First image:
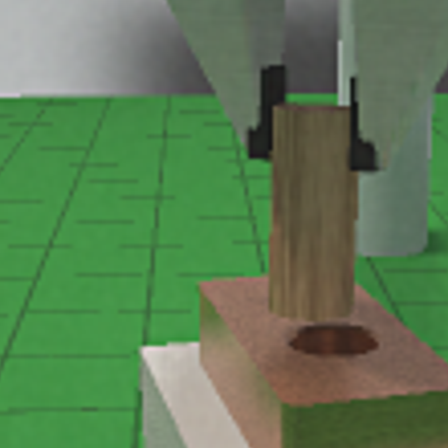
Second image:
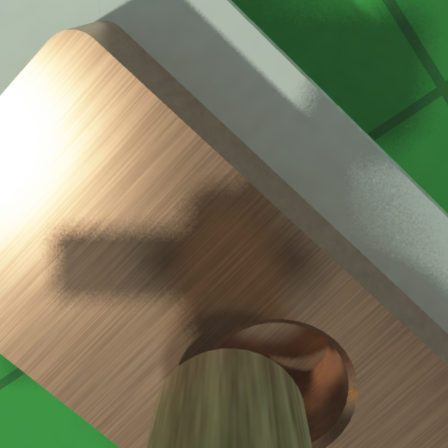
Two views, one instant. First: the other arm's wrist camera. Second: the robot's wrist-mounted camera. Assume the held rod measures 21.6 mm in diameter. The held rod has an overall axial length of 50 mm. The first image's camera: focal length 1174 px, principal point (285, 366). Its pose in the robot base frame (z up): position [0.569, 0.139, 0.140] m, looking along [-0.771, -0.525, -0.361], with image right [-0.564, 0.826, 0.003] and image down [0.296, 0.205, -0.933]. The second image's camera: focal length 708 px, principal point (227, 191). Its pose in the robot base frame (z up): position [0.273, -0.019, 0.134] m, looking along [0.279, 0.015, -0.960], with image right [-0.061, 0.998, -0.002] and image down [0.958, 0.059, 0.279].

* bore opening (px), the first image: (333, 339)
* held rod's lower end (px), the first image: (310, 309)
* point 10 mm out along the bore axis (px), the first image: (334, 301)
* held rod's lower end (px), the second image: (229, 418)
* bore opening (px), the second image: (275, 393)
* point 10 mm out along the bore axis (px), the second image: (280, 433)
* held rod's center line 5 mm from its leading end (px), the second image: (229, 438)
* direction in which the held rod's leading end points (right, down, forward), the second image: [0.01, -0.22, 0.98]
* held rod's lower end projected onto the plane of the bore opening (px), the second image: (229, 392)
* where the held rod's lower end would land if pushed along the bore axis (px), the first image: (310, 334)
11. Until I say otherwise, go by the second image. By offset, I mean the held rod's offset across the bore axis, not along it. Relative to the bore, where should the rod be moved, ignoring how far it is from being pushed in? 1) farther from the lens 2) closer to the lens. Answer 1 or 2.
1
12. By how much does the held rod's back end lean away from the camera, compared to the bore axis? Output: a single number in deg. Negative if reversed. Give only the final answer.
-3
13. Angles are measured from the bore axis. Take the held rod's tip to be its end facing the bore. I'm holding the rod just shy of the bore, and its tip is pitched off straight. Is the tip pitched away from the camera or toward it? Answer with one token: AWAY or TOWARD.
AWAY
